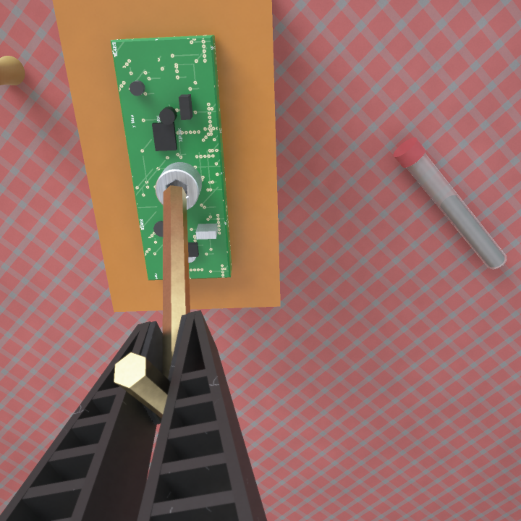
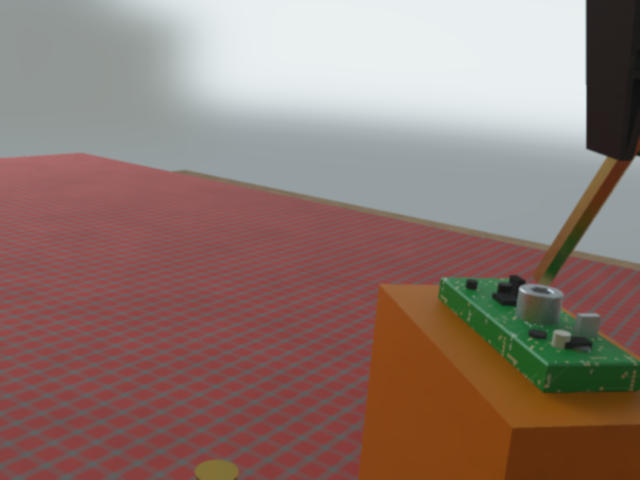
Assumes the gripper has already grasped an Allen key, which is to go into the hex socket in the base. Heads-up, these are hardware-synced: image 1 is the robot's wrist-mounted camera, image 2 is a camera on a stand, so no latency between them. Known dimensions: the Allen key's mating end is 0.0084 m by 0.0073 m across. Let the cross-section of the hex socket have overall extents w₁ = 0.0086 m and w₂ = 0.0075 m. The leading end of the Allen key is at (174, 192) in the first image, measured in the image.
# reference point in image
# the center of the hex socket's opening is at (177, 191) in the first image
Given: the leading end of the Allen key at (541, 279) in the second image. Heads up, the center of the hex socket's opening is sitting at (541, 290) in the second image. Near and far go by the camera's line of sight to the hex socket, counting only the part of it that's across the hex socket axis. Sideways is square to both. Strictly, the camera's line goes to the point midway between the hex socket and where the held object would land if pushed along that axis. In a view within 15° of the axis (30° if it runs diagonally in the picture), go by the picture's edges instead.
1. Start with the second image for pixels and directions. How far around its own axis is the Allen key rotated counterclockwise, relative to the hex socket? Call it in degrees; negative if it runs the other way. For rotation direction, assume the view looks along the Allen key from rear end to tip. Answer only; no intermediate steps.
+13
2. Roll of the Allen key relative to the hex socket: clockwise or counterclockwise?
Counterclockwise
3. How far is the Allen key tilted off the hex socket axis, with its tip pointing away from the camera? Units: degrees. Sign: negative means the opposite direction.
+22
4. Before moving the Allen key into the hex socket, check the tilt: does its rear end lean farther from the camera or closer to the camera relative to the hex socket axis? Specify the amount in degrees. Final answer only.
Closer, 22 degrees
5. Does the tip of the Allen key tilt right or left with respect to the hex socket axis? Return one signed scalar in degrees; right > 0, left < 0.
-19
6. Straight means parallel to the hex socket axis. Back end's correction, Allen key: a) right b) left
b
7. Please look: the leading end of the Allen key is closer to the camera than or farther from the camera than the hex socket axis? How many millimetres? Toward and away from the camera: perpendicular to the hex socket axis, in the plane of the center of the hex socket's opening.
Farther, 0.8 mm
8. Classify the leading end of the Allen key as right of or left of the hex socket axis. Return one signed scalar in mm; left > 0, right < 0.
+0.5
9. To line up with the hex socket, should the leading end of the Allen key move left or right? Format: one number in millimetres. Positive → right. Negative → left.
+0.5
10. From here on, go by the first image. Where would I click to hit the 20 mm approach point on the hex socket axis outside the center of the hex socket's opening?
(167, 209)
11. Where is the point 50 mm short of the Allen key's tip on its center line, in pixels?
(176, 309)
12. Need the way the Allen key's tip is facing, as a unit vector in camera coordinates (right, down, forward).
[-0.11, -0.80, 0.59]
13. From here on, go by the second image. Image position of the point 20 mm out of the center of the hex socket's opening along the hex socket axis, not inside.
(549, 239)
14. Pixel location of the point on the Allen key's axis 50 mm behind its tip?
(609, 175)
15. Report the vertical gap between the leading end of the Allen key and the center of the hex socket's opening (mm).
4.1 mm
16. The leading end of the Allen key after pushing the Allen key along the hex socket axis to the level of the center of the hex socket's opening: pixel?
(540, 289)
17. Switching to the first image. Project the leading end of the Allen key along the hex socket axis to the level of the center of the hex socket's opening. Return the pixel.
(176, 188)
